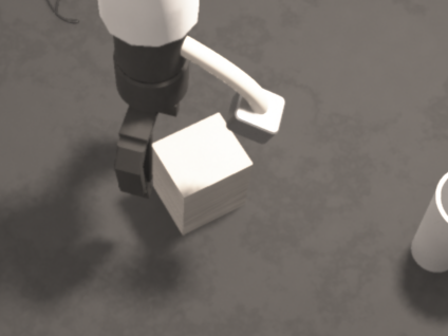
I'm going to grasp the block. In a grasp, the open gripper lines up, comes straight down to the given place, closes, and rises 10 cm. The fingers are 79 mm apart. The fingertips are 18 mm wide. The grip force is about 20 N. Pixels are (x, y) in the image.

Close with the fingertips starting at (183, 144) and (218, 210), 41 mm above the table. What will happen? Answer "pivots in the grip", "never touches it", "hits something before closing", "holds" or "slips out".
holds
